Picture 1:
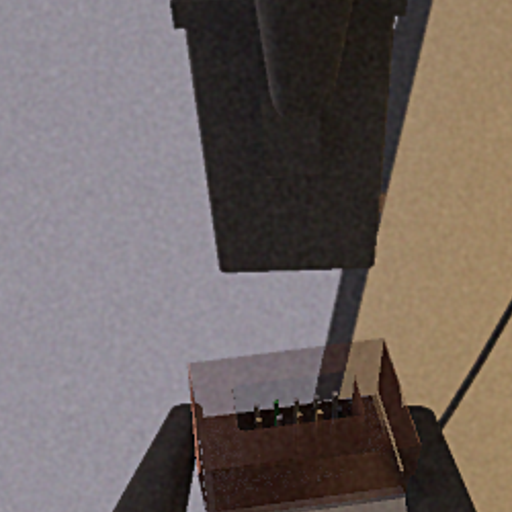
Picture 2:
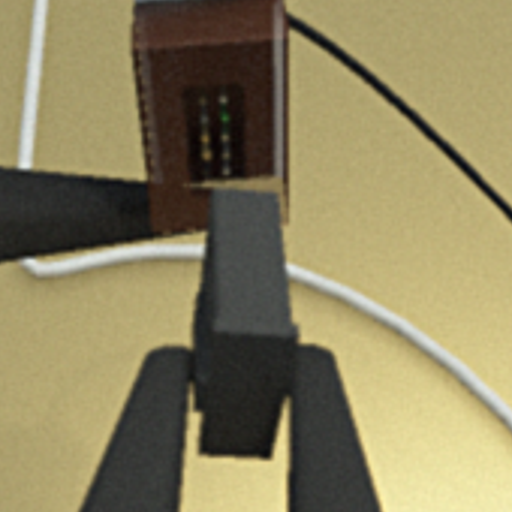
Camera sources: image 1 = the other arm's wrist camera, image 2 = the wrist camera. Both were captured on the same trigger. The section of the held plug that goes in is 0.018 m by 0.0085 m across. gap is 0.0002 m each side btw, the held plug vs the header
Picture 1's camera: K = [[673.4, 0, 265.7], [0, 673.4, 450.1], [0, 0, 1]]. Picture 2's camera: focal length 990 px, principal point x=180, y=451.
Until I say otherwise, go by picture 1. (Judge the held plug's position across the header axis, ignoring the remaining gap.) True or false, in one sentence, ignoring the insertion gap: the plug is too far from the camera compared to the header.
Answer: True, it is too far from the camera.
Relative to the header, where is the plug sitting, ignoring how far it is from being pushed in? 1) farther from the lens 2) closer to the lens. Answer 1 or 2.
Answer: 1
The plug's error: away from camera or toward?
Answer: Away from the camera.
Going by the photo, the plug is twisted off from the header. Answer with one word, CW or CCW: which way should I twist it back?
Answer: CCW
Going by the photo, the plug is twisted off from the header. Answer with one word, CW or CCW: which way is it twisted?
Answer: CW
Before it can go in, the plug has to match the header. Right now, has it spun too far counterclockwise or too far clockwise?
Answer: clockwise
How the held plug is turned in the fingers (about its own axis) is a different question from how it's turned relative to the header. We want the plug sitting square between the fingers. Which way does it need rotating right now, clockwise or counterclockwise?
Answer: It needs rotating counterclockwise, by 9°.
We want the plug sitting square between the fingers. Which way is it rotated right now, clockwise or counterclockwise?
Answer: Right now it's rotated clockwise, by 9°.
